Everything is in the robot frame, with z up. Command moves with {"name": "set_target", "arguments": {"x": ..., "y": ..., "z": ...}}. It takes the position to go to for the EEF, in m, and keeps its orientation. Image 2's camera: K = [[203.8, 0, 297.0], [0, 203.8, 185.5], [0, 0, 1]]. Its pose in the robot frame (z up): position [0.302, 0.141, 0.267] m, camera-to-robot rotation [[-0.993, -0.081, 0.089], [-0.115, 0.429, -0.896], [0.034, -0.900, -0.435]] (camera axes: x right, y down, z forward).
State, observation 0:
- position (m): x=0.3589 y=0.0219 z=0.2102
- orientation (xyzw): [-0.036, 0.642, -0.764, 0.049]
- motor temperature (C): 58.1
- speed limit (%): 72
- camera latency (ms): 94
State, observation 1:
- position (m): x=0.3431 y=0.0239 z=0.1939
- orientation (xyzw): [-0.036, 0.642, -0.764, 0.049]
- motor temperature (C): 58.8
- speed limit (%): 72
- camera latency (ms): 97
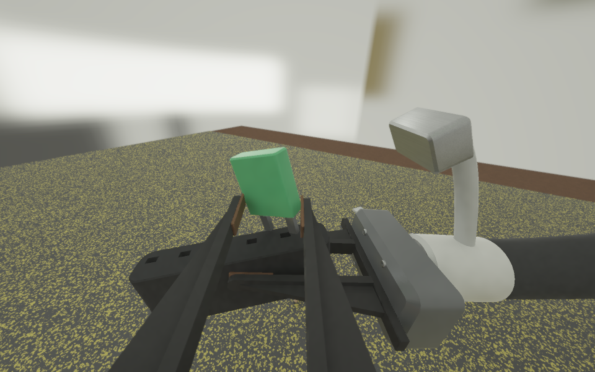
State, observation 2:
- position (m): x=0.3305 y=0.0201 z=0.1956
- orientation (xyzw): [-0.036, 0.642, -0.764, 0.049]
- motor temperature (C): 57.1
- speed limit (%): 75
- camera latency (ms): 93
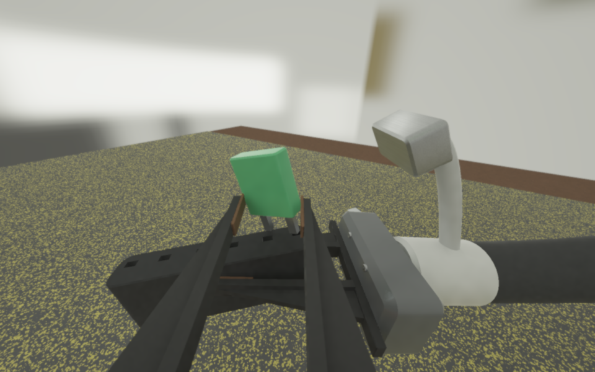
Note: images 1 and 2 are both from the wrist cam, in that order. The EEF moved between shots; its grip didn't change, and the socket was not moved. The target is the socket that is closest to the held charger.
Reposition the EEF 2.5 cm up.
{"name": "set_target", "arguments": {"x": 0.3305, "y": 0.0201, "z": 0.2206}}
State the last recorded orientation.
[-0.036, 0.642, -0.764, 0.049]
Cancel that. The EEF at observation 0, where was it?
x=0.3589 y=0.0219 z=0.2102
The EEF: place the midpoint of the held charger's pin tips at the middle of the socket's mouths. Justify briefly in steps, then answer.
Now at x=0.3305 y=0.0201 z=0.1956
Move by x=-0.0003 y=-0.0003 z=-0.0045
x: 0.3305 - 0.0003 = 0.3302
y: 0.0201 - 0.0003 = 0.0198
z: 0.1956 - 0.0045 = 0.1911
So: {"name": "set_target", "arguments": {"x": 0.3302, "y": 0.0198, "z": 0.1911}}
